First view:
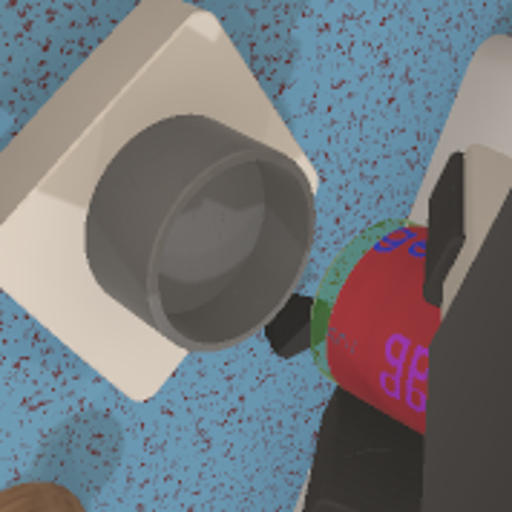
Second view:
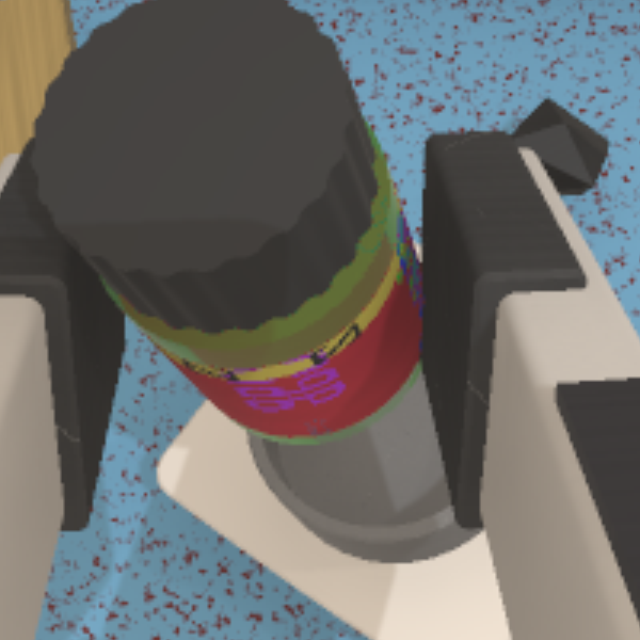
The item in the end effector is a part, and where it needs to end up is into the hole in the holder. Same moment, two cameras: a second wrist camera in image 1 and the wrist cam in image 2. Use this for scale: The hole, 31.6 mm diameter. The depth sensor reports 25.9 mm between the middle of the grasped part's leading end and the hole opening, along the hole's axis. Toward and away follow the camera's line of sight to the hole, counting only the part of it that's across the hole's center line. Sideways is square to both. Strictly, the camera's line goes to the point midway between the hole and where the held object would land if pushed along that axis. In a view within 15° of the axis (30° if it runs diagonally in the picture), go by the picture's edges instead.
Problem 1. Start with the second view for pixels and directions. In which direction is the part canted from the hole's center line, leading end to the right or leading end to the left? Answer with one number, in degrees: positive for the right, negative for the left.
+1
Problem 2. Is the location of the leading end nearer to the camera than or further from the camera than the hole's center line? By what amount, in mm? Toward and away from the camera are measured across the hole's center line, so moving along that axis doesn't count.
Further, 2.2 mm
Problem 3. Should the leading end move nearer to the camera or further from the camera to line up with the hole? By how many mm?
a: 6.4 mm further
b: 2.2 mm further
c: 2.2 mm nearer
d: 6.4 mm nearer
c
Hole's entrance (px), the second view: [382, 404]
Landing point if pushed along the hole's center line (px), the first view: [247, 230]
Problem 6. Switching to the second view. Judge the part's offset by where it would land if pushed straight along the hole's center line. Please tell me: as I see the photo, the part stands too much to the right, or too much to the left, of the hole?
Too much to the left
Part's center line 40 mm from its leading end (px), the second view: [210, 161]
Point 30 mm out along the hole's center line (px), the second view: [345, 322]
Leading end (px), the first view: [364, 297]
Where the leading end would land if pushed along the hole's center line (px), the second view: [351, 401]
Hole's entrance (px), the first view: [238, 254]
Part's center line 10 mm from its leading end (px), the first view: [417, 324]
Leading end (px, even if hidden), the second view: [313, 332]
